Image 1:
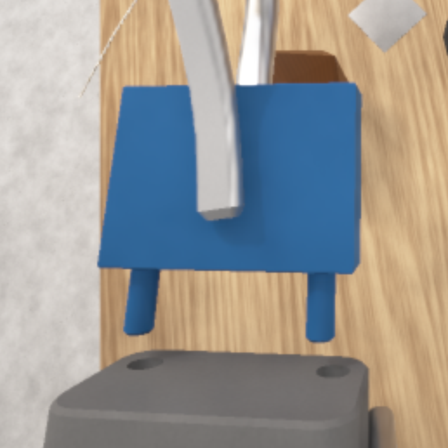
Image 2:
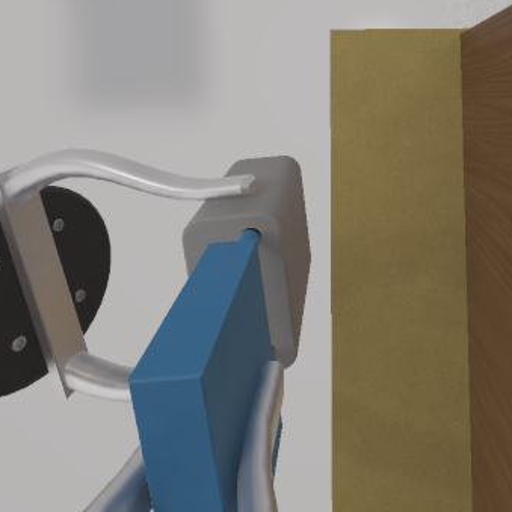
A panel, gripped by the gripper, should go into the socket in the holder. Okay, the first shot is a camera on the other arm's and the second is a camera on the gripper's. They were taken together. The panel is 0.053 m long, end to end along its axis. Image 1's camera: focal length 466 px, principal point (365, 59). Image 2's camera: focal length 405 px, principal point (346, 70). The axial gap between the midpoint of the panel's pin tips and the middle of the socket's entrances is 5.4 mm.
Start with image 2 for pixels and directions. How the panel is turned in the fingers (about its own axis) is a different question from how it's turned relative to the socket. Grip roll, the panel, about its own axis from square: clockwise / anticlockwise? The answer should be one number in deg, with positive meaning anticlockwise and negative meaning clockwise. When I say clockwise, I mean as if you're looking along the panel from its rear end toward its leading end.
5

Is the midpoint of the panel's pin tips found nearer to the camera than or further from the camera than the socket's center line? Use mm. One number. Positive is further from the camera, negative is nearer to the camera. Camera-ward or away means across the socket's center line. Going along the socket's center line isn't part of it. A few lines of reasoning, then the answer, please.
Image 2: leading end at (258, 300), socket at (259, 297)
Image 1: leading end at (227, 335), socket at (237, 367)
Let g be the gap along the axis, d the offset away from image 2's camera, and s the offset to the right in image 2
s ≈ 0.0 mm
In image 2 it looks 0.8 mm out along the axis: 0.62 g + 0.78 d = 0.8
In image 1 it looks 5.8 mm out along the axis: 0.95 g - 0.2 d + 0.23 s = 5.8
Solving: g = 5.4 mm, d = -3.3 mm
Answer: -3.3
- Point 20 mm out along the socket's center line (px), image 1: (244, 262)
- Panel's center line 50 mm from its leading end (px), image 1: (244, 103)
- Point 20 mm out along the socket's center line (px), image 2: (243, 349)
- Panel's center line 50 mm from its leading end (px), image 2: (197, 498)
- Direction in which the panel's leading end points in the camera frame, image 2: [0.00, -0.14, 0.99]
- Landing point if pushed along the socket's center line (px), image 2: (262, 288)
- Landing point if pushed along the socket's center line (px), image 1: (225, 364)

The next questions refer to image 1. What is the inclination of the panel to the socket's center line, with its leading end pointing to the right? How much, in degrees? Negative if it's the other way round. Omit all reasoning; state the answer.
0
